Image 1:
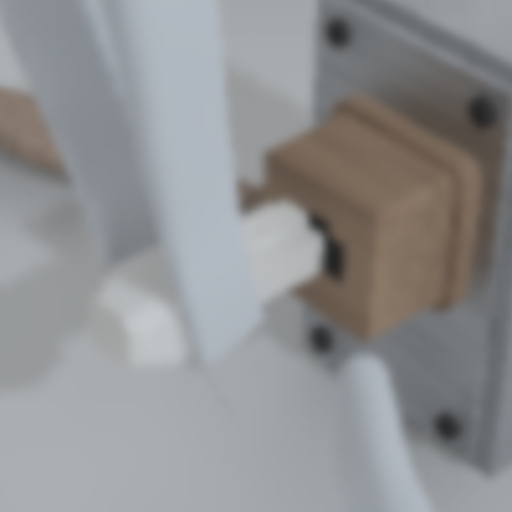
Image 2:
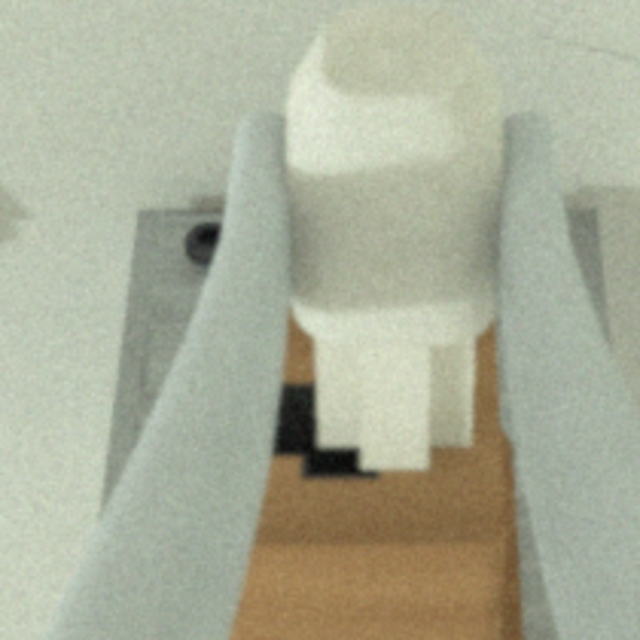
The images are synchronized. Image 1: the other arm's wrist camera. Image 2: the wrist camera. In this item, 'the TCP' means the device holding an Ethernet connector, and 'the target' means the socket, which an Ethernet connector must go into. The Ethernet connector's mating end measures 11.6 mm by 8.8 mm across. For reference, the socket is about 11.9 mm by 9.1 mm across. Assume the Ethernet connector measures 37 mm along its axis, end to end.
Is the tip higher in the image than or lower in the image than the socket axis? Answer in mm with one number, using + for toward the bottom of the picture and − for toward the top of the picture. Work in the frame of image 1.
-2.8
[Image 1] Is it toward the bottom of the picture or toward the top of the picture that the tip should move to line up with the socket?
Down
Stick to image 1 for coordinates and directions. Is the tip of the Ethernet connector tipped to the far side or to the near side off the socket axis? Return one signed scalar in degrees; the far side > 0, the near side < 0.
0
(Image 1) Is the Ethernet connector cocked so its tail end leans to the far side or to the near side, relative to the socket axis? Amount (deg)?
0°
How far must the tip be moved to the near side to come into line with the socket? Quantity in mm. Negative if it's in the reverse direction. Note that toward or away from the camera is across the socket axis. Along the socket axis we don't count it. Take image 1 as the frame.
3.1
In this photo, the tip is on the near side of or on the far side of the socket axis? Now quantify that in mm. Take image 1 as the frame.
3.1 mm to the far side
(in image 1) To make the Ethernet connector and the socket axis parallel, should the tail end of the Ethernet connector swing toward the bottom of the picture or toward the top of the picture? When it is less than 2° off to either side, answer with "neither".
neither
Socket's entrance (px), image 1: (315, 246)
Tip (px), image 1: (296, 236)
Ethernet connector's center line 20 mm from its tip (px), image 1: (197, 287)
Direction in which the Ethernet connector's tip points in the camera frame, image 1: [0.77, -0.40, 0.49]
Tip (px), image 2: (394, 415)
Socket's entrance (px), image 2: (341, 418)
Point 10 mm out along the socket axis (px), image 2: (339, 329)
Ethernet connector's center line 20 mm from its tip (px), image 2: (394, 229)
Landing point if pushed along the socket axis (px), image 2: (394, 416)
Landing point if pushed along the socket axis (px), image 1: (297, 235)
